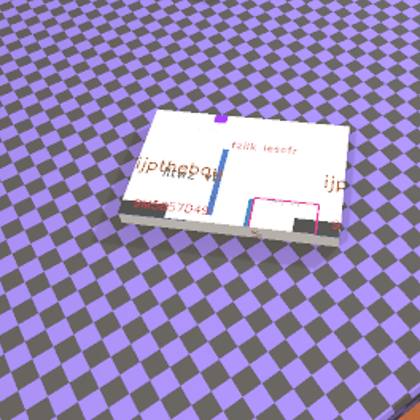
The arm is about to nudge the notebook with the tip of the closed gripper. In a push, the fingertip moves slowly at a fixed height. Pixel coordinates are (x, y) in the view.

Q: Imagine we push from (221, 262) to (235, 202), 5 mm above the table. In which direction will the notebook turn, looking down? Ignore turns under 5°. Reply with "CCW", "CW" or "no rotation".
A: no rotation
